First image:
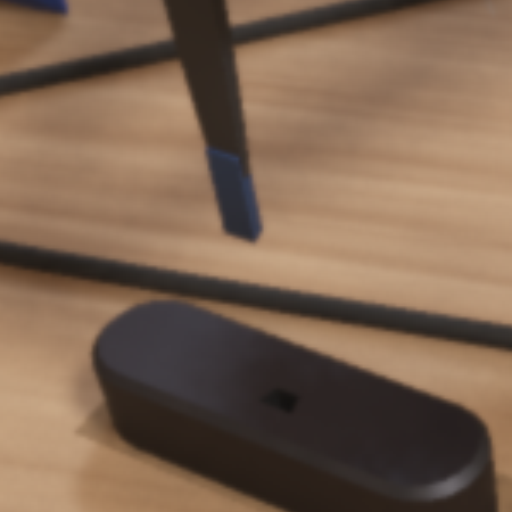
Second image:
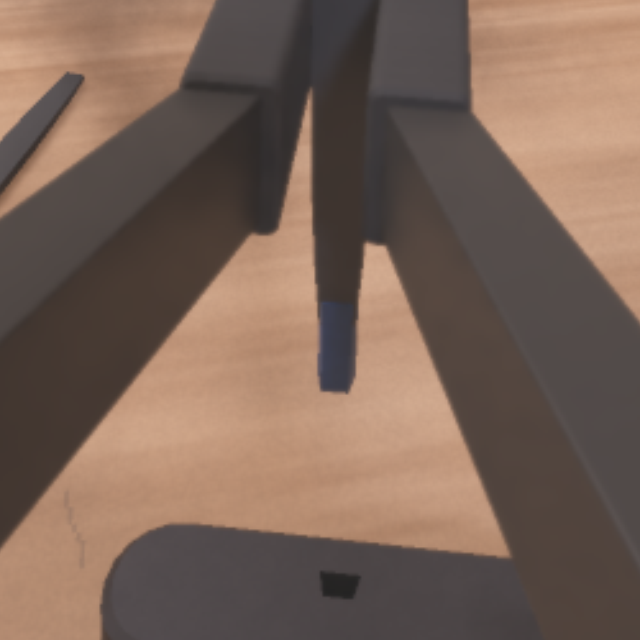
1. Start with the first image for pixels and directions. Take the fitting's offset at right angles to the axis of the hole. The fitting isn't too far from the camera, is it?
No, it isn't.
